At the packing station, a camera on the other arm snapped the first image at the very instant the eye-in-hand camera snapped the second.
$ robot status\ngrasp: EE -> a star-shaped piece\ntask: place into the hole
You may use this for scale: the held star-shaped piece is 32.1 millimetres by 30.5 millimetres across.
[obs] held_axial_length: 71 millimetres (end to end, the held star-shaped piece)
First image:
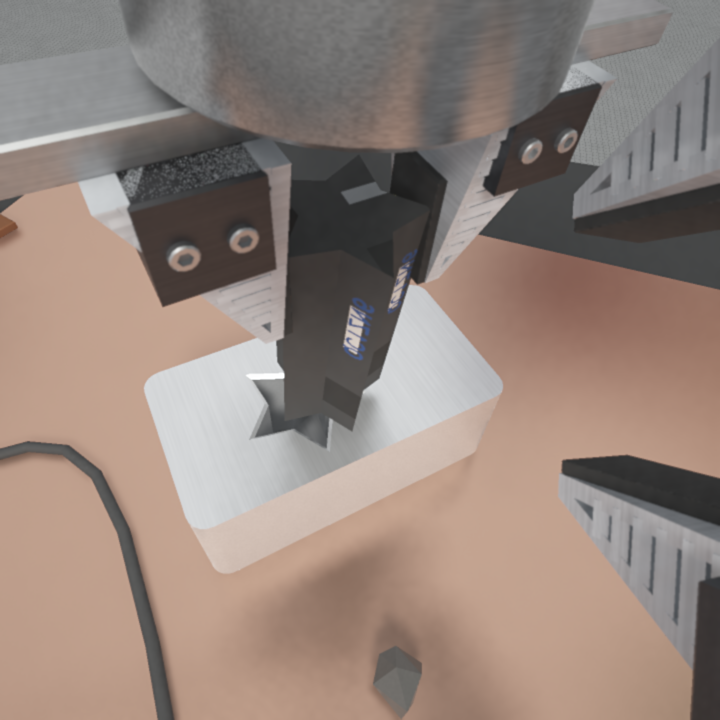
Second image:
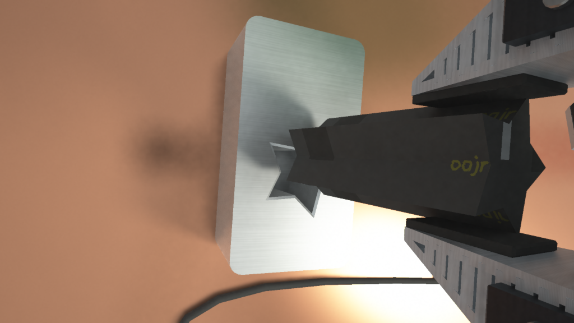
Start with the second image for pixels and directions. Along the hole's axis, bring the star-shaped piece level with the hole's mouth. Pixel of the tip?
(309, 156)
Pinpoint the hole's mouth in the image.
(303, 173)
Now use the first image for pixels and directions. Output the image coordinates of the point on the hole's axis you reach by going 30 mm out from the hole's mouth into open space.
(295, 335)
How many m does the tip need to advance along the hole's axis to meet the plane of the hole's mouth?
0.0056 m
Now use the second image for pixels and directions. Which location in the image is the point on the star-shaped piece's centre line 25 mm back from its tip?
(359, 158)
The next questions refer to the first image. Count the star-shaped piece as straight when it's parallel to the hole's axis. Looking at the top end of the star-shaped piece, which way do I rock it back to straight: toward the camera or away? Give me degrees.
Away from the camera, 8.9°
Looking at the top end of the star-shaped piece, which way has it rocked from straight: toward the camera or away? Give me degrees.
Toward the camera, 8.9°
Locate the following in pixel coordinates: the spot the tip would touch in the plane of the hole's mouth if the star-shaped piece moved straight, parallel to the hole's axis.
(326, 395)
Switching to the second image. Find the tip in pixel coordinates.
(315, 156)
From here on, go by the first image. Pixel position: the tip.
(325, 385)
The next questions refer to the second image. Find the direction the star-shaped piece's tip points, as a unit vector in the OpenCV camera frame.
[-0.51, -0.05, 0.86]
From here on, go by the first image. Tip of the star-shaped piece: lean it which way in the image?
Right
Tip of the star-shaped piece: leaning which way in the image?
Left
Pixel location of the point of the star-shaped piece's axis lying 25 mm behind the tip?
(331, 342)
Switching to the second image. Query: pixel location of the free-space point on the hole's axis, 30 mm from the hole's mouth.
(341, 179)
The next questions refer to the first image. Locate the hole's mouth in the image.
(301, 399)
